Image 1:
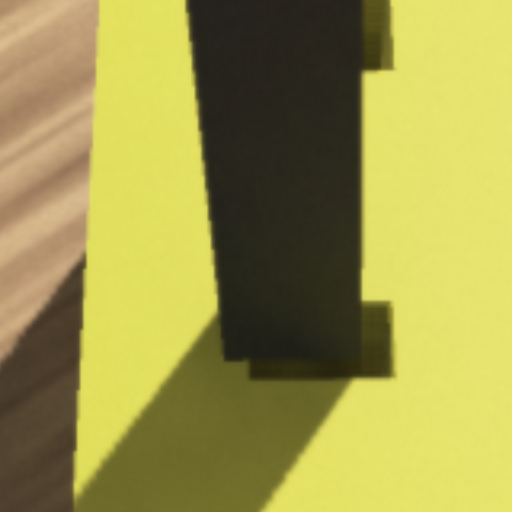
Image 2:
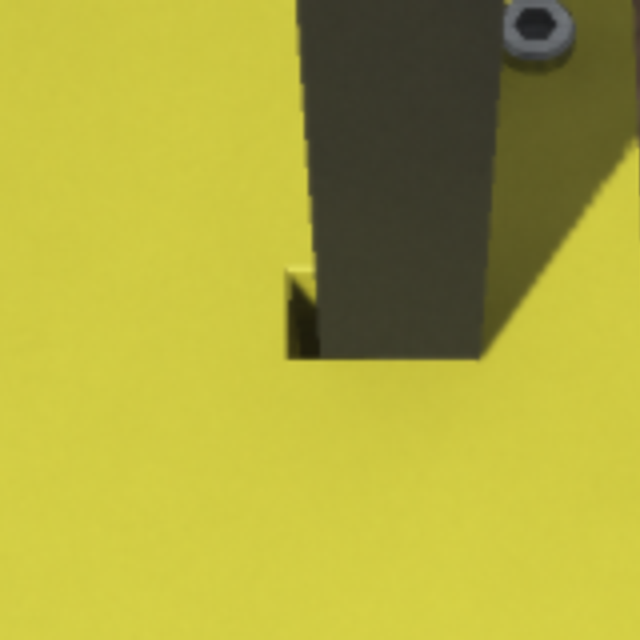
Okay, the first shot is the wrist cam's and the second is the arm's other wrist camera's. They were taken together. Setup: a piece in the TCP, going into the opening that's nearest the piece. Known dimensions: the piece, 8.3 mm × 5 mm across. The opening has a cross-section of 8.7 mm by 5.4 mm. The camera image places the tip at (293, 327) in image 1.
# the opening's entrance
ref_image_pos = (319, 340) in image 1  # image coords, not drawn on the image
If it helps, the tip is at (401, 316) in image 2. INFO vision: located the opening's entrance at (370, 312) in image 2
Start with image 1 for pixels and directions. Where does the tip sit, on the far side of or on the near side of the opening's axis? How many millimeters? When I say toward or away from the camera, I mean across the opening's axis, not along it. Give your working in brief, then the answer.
Image 1: tip at (293, 327), opening at (319, 340)
Image 2: tip at (401, 316), opening at (370, 312)
Let g be the gap along the axis, d the offset away from image 1's camera, and s the offset to the right in image 1
s ≈ -1.6 mm
In image 1 it looks 0.7 mm out along the axis: 0.57 g + 0.82 d + 0.01 s = 0.7
In image 2 it looks -0.3 mm out along the axis: 0.58 g - 0.81 d + 0.08 s = -0.3
Solving: g = 0.5 mm, d = 0.5 mm
=> 0.5 mm to the far side
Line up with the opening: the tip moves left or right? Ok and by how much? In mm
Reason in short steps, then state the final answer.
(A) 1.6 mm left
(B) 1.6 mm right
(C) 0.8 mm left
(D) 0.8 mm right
Tip at (293, 327), opening at (319, 340)
Gap along the axis ≈ 0.5 mm
Pushed straight in, it lands at (293, 332)
Its miss has a component of 26.5 px left
Scale that way ≈ 16.4 px/mm
Offset = 26.5 / 16.4 = 1.6 mm
=> B
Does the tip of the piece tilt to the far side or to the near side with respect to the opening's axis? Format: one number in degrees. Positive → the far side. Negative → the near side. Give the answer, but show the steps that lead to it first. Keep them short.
If it were straight, the piece would be seen about 35° from end-on
It's seen about 40° from end-on
Its rear end leans 40 - 35 = 5° to the far side, so its tip points to the near side
=> -5
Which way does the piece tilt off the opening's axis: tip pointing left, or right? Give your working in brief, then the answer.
Tip at (293, 327)
20 mm back along its center line: (279, 71)
If it were straight, that would be at (293, 94)
The difference has a component of 14.5 px left
At about 19.76 px/mm, that's 14.5 / 19.76 = 0.7 mm
Its rear end leans asin(0.7 / 20) = 2° that way, so its tip points right
=> Right
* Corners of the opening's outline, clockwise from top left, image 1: (248, 304), (388, 303), (392, 376), (248, 377)
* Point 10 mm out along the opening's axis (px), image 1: (322, 236)
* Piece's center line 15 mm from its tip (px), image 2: (401, 141)
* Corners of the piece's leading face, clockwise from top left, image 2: (322, 271), (480, 275), (480, 361), (320, 357)
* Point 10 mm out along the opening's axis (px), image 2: (361, 187)
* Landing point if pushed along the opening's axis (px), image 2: (401, 321)
